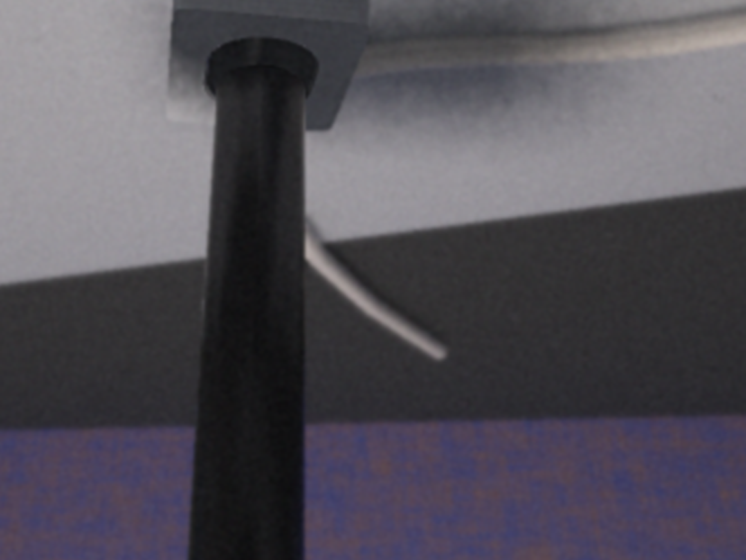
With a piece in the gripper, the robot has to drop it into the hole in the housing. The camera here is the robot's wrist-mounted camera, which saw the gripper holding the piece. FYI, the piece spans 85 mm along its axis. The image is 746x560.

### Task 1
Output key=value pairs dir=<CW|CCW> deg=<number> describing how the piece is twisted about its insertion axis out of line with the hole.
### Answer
dir=CCW deg=6
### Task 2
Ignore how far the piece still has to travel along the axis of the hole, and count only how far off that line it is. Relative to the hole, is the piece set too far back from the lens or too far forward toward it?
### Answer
Too far back from the lens, 1.0 mm.
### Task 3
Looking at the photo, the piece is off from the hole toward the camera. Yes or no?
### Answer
No
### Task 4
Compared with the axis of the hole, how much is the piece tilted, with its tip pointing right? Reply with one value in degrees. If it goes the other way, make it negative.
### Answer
0
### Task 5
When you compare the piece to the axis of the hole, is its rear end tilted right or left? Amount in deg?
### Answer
0°
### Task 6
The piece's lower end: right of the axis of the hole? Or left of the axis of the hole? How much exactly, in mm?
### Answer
Right, 0.1 mm
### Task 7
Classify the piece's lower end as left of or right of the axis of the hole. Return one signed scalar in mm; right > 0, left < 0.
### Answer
0.1
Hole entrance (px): [260, 77]
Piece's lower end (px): [260, 93]
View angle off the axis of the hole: 60°
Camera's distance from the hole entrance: 7.6 cm
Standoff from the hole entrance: 1.0 mm
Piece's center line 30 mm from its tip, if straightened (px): [248, 499]
